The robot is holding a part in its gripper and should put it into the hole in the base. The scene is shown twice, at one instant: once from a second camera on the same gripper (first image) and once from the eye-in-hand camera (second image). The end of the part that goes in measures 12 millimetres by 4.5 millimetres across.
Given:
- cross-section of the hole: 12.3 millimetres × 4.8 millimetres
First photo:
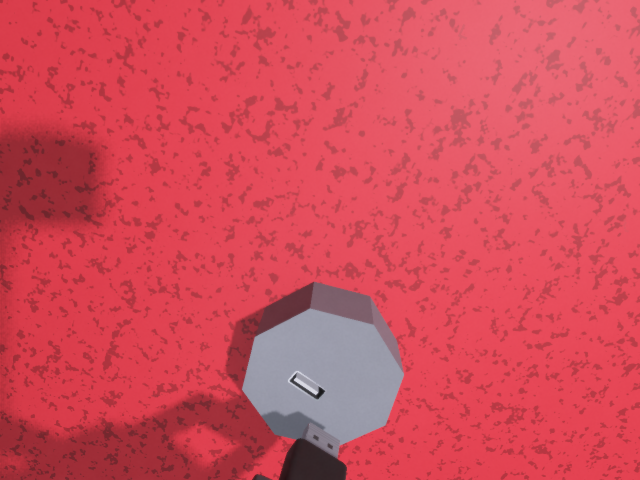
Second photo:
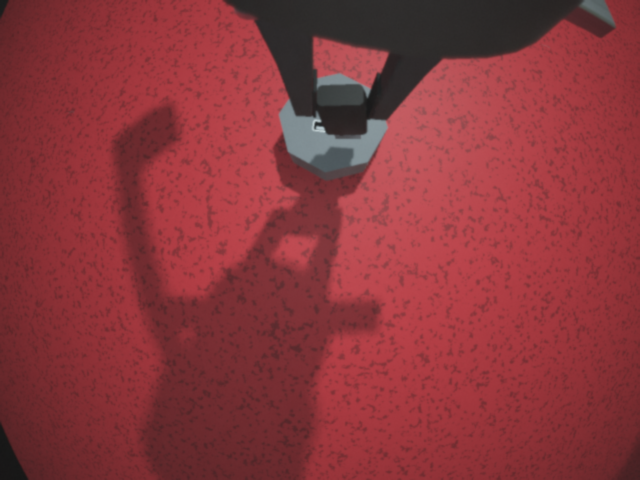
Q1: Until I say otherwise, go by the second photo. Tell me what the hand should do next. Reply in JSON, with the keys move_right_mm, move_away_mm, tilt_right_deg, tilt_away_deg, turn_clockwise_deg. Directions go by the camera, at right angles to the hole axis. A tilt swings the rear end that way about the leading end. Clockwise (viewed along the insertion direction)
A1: {"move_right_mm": -10.9, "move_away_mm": 7.5, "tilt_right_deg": 6, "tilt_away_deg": 0, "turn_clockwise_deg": 7}
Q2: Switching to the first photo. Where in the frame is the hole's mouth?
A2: [307, 385]
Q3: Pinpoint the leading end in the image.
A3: [321, 435]
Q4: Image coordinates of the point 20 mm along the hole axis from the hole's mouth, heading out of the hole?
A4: [302, 425]
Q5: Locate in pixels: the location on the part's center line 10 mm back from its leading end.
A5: [317, 456]
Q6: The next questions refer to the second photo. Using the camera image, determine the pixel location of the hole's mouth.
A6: [325, 126]
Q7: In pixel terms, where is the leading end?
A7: [348, 134]
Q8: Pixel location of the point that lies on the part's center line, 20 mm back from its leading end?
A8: [344, 118]
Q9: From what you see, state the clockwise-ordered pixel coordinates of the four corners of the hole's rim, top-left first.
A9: [314, 120], [338, 123], [337, 132], [313, 129]
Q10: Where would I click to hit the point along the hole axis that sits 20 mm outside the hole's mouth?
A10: [324, 111]
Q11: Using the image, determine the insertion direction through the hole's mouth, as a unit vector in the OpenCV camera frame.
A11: [0.04, 0.00, 1.00]
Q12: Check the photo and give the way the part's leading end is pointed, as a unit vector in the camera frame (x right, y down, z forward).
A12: [0.15, 0.01, 0.99]
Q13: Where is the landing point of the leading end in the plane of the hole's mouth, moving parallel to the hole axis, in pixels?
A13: [347, 141]
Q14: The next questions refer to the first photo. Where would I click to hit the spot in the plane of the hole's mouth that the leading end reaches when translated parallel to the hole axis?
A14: [323, 415]
